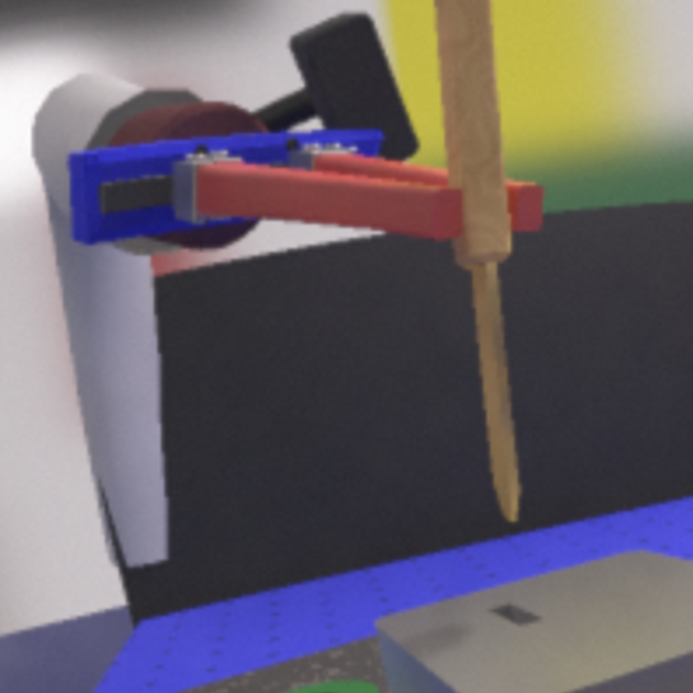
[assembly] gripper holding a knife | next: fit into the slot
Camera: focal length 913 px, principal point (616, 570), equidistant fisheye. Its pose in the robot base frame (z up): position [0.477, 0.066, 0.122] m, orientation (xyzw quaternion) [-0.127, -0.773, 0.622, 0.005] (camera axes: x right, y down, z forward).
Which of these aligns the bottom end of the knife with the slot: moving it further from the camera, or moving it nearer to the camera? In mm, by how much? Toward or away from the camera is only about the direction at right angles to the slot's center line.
Hard to tell from this view: probably between 17.0 mm nearer and 3.0 mm nearer. A closer look or another angle would help.
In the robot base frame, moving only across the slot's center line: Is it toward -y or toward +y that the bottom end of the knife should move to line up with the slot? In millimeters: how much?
Can't tell exactly from this view: probably between 0.0 mm and 14.0 mm +y. I'd look again from closer, or from another side.
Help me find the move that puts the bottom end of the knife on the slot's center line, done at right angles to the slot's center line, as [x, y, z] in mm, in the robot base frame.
[3.2, 5.8, 0.0]
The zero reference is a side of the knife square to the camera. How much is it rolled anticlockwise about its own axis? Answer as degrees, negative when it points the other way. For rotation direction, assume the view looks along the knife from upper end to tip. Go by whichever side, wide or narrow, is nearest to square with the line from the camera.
12
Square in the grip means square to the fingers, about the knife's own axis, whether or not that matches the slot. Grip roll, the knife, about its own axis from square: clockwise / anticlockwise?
Clockwise
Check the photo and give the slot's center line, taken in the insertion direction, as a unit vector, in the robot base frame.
[0.00, 0.00, -1.00]
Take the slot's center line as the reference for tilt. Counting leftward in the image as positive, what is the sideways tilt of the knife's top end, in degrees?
-3°
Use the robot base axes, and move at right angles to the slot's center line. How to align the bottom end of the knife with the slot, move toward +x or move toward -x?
+x
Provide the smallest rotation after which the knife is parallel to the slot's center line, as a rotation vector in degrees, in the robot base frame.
[4, 3, 0]
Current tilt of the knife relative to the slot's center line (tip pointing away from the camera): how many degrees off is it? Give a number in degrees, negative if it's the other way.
4
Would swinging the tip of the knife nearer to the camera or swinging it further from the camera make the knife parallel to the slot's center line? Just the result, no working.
Nearer
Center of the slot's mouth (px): (515, 614)
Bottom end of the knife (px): (509, 518)
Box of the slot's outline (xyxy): [488, 603, 544, 625]
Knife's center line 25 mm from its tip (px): (498, 415)
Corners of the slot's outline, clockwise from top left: (488, 610), (510, 603), (544, 619), (520, 625)
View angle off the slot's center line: 75°
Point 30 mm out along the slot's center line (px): (492, 492)
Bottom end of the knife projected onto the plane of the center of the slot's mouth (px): (525, 606)
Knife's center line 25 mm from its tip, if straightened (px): (492, 416)
